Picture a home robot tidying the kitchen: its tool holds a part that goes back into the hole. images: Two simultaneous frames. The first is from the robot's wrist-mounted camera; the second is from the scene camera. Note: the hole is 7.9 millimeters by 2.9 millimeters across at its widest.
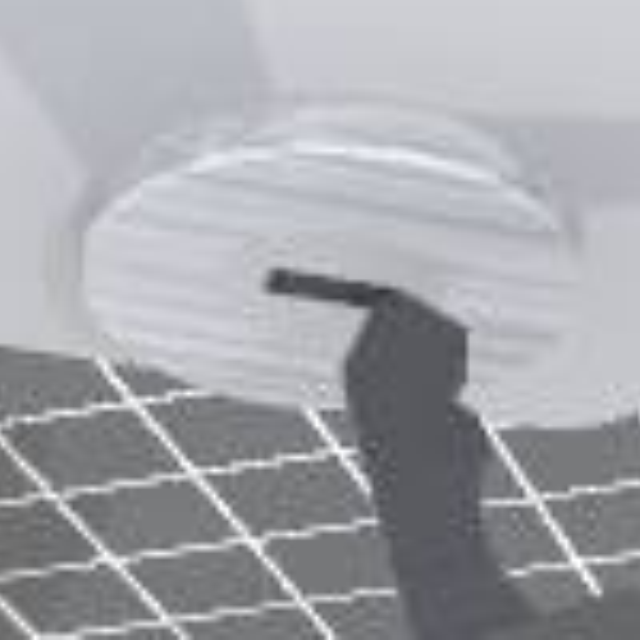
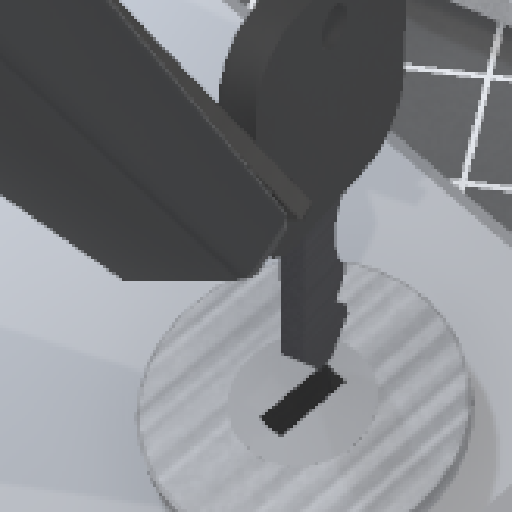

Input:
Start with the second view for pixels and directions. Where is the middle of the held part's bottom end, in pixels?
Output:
(314, 357)
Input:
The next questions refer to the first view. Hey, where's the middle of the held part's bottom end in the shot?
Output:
(390, 310)
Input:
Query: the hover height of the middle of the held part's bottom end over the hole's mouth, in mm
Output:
1.5
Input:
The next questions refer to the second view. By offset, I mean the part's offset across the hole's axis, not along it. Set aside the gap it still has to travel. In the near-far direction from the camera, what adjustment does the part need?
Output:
Move it nearer the camera.
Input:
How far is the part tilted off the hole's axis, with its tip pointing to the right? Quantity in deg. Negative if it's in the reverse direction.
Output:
-12
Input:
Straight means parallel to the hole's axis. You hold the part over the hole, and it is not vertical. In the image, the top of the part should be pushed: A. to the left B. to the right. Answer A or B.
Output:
A
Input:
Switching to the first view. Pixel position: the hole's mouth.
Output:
(331, 289)
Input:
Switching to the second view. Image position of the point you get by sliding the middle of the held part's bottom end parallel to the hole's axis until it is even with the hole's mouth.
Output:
(317, 366)
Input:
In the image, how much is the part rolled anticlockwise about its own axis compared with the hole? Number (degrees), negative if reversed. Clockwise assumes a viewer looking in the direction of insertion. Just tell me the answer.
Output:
19
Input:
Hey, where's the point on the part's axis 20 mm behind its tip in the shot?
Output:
(314, 187)
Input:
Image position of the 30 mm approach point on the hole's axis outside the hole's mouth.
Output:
(247, 220)
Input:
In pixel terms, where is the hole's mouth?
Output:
(302, 399)
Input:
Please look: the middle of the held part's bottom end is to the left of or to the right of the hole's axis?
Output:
Right
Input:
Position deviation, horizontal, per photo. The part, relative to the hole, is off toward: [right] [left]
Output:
Right
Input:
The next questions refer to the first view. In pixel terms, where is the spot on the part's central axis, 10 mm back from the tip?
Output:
(440, 481)
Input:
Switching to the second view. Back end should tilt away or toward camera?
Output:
toward
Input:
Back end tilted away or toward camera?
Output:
away
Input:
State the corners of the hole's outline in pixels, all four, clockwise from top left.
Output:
(259, 418), (325, 362), (346, 381), (280, 437)
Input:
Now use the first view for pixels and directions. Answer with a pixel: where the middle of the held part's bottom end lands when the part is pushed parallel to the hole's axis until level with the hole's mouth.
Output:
(391, 284)
